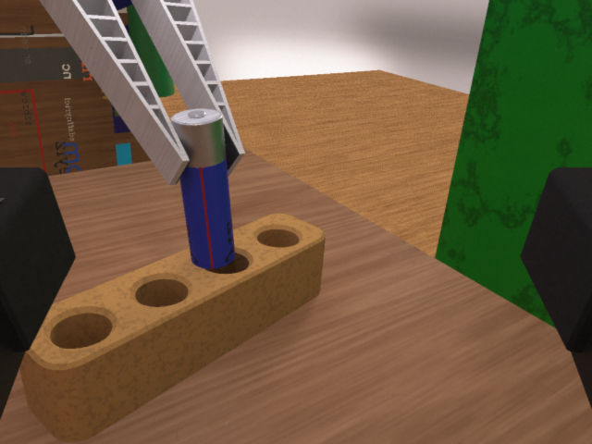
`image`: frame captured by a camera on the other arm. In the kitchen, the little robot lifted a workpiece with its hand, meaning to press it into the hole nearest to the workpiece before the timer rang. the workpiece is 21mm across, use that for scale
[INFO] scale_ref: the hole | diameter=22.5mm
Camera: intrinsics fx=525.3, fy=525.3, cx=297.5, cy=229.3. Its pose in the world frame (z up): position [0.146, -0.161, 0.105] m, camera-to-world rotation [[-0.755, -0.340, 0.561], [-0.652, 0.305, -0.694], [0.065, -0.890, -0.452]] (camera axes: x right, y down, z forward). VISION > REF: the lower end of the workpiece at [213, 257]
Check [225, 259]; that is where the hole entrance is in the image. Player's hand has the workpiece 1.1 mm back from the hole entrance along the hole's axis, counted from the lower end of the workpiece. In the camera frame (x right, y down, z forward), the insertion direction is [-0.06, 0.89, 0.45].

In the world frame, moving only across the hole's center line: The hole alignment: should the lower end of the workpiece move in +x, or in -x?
-x
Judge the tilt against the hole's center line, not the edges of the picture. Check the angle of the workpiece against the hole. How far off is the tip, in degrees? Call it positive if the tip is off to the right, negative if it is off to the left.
+5°
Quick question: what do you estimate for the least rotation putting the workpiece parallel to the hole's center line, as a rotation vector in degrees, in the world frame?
[6, -1, 0]
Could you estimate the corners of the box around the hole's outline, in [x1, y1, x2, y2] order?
[202, 248, 249, 271]
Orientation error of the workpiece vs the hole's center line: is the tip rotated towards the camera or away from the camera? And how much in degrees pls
3° away
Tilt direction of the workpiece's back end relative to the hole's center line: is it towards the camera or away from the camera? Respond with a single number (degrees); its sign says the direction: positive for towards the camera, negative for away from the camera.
3
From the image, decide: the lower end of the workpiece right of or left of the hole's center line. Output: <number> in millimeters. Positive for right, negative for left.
-6
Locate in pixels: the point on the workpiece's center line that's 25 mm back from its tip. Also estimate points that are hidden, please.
[208, 211]
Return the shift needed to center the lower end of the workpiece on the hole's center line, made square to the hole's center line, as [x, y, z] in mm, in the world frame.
[-4.4, -4.2, 0.0]
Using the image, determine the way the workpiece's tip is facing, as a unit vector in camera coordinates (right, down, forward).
[0.02, 0.86, 0.51]
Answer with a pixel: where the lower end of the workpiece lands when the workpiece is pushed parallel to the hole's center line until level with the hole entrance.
[213, 259]
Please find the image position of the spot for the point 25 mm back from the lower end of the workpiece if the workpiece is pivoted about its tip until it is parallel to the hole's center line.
[212, 210]
